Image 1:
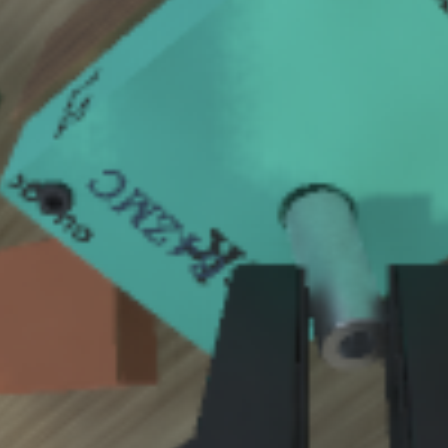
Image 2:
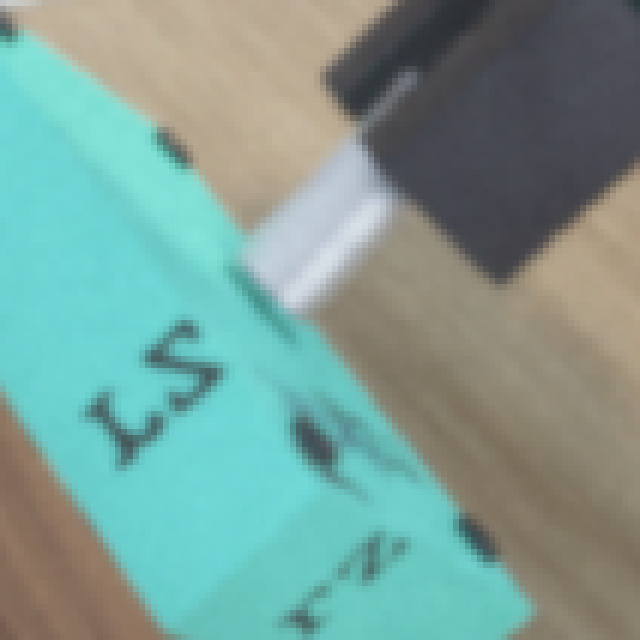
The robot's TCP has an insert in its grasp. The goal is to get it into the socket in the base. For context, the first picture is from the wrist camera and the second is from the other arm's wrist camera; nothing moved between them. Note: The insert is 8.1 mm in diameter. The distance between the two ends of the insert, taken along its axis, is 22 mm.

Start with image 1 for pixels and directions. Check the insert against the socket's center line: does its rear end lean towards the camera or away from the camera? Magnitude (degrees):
0°
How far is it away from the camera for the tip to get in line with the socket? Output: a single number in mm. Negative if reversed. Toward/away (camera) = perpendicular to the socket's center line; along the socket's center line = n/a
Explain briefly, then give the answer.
Image 1: tip at (318, 217), socket at (318, 215)
Image 2: tip at (268, 291), socket at (262, 306)
Let g be the gap along the axis, d the offset away from image 1's camera, and s the offset to the right in image 1
s ≈ 0.0 mm
In image 1 it looks 0.3 mm out along the axis: 0.64 g + 0.77 d = 0.3
In image 2 it looks 1.2 mm out along the axis: 0.99 g + 0.05 d + 0.13 s = 1.2
Solving: g = 1.2 mm, d = -0.6 mm
Answer: 0.6
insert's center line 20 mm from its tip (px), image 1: (353, 334)
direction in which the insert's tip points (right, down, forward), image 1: [-0.19, -0.57, 0.80]
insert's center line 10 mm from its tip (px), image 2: (350, 205)
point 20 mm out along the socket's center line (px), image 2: (438, 145)
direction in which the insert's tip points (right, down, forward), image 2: [-0.71, 0.70, -0.13]
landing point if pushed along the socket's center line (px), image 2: (257, 301)
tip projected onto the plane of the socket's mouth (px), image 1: (318, 211)
